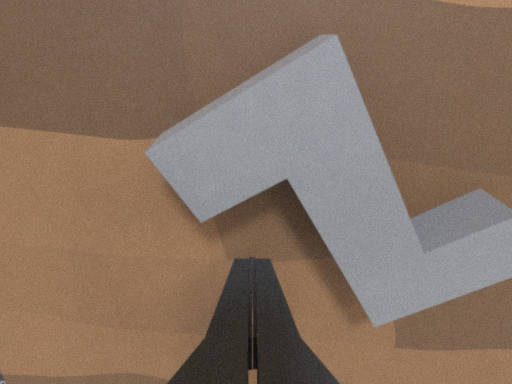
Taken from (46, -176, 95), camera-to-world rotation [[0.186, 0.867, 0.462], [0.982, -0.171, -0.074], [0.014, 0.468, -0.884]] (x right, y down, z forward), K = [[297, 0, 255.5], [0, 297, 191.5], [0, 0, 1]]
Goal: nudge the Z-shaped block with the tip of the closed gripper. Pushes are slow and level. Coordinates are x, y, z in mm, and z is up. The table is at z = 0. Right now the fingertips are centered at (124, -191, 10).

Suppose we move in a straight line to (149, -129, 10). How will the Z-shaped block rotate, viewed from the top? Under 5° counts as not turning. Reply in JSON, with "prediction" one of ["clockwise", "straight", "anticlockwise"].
{"prediction": "anticlockwise"}
